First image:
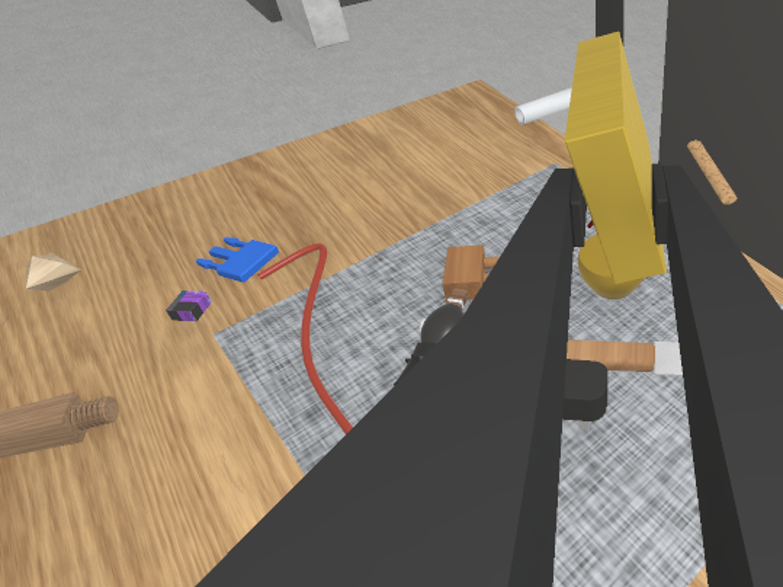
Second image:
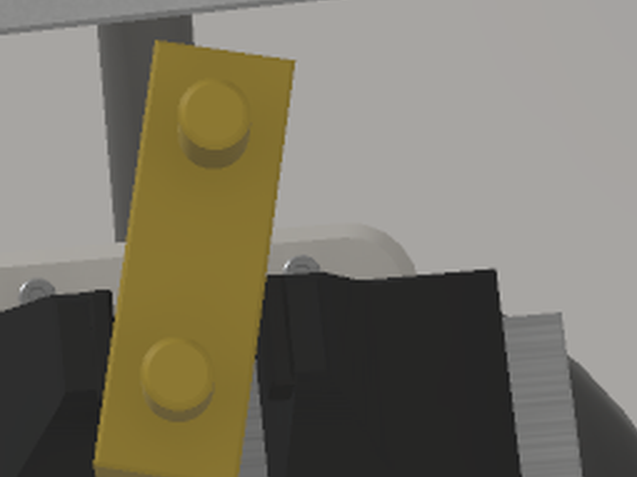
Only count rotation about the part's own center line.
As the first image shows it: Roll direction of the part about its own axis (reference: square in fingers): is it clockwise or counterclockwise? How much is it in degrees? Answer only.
Counterclockwise, 14 degrees
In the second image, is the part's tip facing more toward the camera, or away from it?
Toward
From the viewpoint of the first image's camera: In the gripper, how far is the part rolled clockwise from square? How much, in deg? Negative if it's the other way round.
-14
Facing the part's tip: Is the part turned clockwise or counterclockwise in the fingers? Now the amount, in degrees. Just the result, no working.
Clockwise, 14 degrees
